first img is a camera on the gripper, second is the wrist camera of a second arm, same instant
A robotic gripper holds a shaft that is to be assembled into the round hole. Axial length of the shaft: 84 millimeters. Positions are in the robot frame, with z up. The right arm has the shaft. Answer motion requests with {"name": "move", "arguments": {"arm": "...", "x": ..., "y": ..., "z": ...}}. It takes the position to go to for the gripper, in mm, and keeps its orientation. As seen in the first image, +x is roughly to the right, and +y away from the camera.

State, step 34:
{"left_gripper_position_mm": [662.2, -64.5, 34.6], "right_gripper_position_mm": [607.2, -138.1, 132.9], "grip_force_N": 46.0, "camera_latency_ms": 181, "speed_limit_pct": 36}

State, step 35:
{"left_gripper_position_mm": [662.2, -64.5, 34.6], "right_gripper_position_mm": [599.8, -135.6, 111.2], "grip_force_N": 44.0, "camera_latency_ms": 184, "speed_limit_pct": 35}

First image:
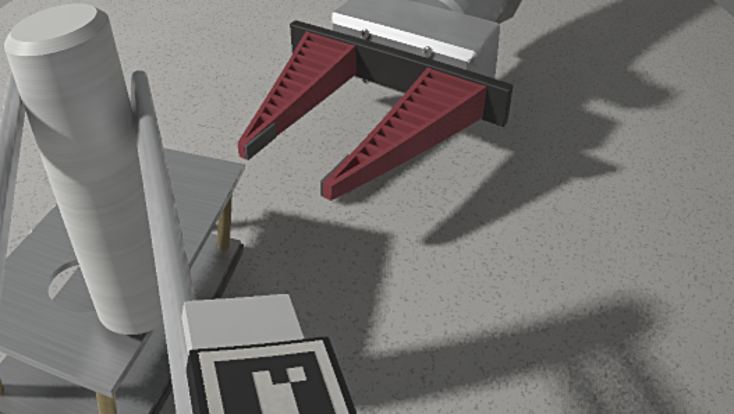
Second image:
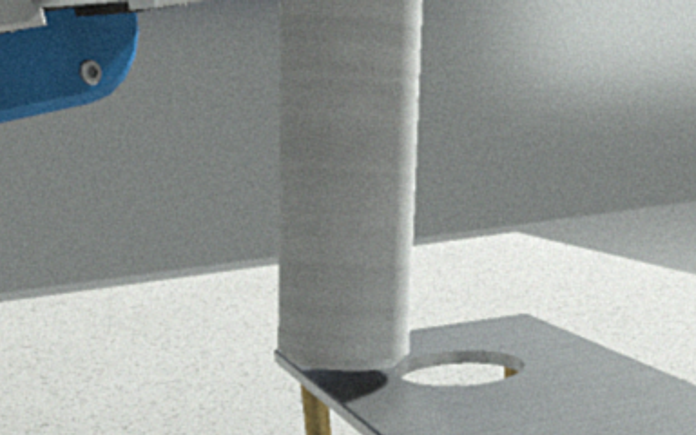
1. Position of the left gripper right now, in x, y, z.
[662.2, -64.5, 34.6]
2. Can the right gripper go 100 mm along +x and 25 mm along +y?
{"name": "move", "arguments": {"arm": "right", "x": 699.8, "y": -110.6, "z": 111.2}}
